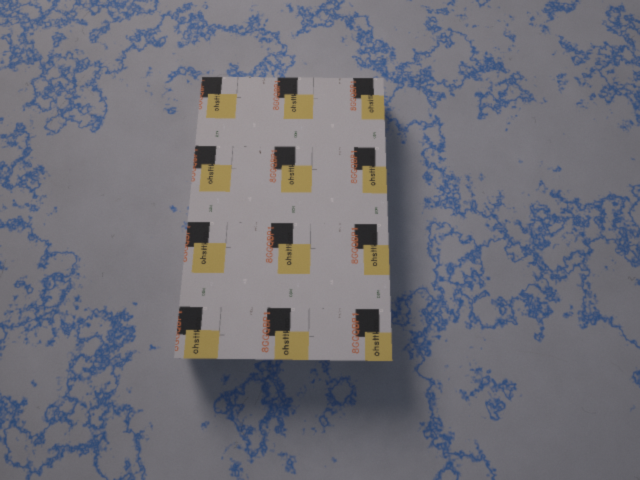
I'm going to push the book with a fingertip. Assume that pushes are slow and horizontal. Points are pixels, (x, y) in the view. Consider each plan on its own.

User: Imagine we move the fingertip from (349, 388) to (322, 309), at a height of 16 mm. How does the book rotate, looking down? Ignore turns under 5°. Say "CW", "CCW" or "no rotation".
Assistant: no rotation

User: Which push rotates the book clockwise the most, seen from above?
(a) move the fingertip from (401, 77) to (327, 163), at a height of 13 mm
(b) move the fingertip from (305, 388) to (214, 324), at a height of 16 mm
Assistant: (b)

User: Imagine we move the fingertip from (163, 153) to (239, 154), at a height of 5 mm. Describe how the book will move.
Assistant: It slides, and turns clockwise by about 15° (seen from above).

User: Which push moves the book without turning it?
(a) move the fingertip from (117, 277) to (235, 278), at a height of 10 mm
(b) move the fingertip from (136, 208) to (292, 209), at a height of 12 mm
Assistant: (b)

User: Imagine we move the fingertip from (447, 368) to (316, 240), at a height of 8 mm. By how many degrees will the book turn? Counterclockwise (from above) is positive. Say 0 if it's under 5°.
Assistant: -15

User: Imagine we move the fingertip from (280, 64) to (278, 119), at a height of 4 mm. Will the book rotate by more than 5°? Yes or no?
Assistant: No

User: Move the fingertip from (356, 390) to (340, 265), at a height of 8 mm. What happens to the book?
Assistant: It slides, and turns counterclockwise by about 10° (seen from above).

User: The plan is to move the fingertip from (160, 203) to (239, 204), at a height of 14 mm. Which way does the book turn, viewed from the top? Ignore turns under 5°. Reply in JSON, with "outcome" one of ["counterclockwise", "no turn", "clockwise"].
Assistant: {"outcome": "no turn"}

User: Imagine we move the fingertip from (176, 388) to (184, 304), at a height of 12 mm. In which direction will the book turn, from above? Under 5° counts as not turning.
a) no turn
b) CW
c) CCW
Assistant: b

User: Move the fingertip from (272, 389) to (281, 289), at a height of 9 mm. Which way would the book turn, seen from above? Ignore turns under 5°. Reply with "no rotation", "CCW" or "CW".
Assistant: no rotation

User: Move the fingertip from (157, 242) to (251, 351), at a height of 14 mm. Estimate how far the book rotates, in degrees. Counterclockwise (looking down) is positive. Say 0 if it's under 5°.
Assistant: 23

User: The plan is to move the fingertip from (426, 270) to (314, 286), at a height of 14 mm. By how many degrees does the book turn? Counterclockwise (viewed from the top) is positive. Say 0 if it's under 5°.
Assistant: -23

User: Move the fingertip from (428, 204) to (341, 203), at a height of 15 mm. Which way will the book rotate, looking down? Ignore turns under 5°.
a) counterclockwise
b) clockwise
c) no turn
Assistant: c

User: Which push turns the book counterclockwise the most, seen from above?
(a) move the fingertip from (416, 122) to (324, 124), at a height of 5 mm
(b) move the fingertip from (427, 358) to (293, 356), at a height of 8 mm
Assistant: (a)
